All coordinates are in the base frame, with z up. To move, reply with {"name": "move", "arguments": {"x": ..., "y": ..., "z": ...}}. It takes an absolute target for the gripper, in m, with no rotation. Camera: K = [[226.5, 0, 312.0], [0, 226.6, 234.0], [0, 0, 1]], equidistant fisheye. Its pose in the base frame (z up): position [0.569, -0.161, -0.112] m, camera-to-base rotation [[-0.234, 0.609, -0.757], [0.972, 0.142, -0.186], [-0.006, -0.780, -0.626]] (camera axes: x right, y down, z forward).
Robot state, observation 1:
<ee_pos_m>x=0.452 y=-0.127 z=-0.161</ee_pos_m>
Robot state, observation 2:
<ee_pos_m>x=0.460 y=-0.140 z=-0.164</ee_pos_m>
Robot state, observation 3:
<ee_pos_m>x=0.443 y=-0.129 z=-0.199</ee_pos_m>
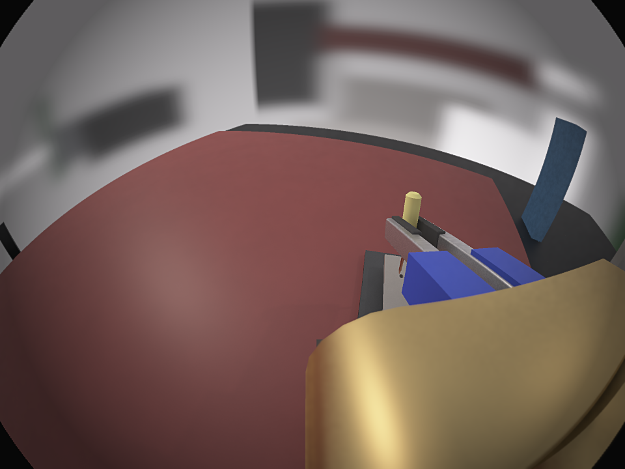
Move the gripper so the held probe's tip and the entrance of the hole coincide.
{"name": "move", "arguments": {"x": 0.437, "y": -0.124, "z": -0.207}}
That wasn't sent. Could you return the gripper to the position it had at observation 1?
{"name": "move", "arguments": {"x": 0.452, "y": -0.127, "z": -0.161}}
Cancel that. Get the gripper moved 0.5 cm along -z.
{"name": "move", "arguments": {"x": 0.443, "y": -0.129, "z": -0.204}}
